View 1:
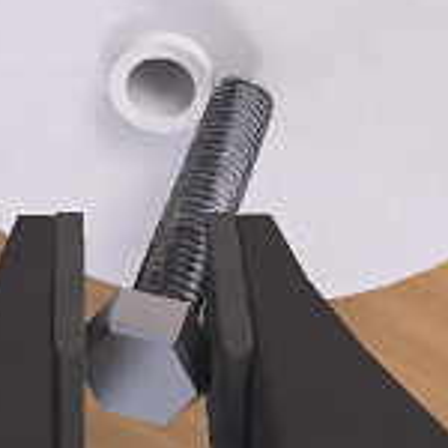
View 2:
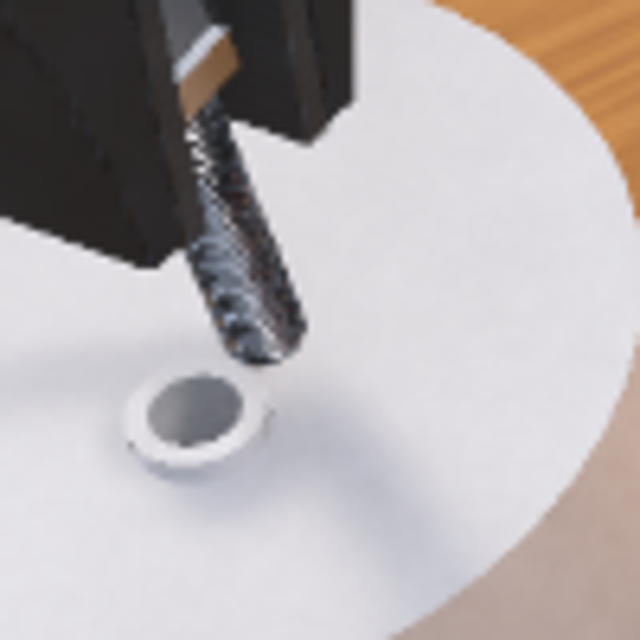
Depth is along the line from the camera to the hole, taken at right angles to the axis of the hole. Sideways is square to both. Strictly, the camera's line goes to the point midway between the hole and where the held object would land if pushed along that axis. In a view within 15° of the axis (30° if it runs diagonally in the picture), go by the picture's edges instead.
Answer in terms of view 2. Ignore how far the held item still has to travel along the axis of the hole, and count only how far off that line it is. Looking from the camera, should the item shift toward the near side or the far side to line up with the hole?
Near side

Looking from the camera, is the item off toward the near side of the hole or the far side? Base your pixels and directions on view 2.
Far side

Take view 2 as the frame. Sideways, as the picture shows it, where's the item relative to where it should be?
Too far right

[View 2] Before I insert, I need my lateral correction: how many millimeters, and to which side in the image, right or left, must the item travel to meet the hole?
4.9 mm, left

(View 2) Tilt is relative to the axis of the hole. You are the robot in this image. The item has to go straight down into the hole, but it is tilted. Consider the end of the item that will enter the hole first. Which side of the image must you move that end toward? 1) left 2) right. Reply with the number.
1

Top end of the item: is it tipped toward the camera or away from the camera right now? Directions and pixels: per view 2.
toward

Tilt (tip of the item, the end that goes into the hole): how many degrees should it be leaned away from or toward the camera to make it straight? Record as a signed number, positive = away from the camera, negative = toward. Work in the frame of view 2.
-10°

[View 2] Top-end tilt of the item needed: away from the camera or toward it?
The top end needs tilting 10° away from the camera.
